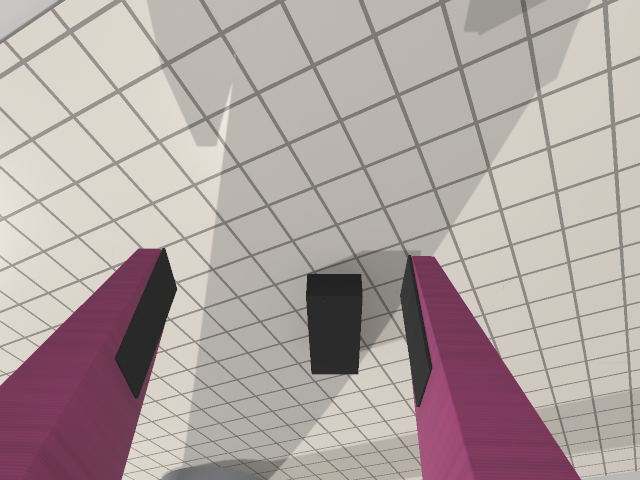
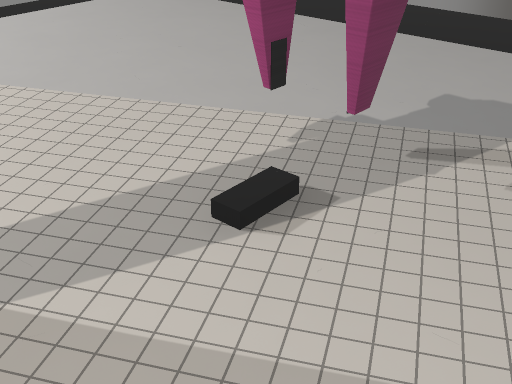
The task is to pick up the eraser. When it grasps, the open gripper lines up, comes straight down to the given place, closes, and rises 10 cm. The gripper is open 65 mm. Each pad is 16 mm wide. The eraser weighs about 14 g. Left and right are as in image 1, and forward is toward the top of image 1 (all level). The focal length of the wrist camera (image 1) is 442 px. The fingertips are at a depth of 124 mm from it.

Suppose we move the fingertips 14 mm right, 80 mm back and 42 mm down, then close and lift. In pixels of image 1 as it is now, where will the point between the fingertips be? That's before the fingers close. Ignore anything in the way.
(331, 329)

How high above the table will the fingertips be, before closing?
4 mm

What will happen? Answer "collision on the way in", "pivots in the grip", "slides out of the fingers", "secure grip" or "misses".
secure grip
